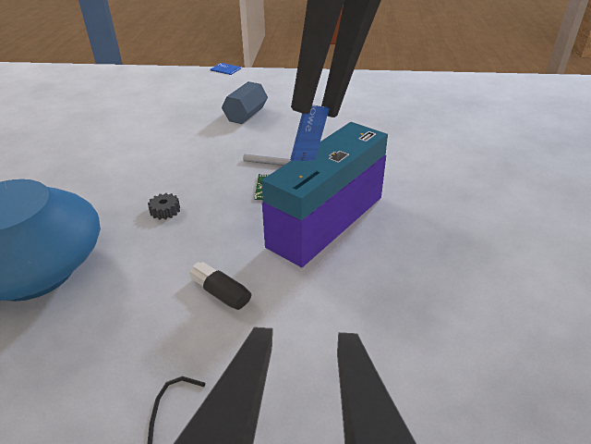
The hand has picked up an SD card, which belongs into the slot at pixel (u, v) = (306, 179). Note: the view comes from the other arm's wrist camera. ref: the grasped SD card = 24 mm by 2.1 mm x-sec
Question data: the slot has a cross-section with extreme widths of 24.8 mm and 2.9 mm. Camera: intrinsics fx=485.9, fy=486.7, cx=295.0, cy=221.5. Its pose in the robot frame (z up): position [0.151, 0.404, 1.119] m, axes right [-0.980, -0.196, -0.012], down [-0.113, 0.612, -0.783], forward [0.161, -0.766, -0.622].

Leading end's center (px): (302, 160)
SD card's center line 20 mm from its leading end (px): (311, 126)
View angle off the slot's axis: 56 degrees
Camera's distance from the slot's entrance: 31.2 cm
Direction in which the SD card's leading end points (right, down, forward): [-0.25, 0.92, 0.30]
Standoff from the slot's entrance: 24.1 mm
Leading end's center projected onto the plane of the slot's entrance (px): (303, 194)
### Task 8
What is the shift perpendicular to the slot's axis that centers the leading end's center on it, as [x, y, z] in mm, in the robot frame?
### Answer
[0.7, -16.2, 0.0]
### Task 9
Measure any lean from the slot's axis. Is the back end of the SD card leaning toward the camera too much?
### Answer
No
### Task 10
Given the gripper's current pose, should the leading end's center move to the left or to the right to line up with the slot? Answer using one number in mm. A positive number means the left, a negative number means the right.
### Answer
-2.2
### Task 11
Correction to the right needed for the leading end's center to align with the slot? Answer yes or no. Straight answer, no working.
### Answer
Yes
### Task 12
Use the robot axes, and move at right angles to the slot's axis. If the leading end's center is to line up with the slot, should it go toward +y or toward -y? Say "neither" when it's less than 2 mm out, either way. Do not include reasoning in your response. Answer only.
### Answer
-y
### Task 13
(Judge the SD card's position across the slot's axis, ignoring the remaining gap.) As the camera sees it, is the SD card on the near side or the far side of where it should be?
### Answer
the near side
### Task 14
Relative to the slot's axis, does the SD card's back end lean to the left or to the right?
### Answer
Right
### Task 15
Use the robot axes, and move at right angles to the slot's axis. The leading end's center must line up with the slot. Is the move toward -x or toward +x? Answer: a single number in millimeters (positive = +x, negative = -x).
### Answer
0.7
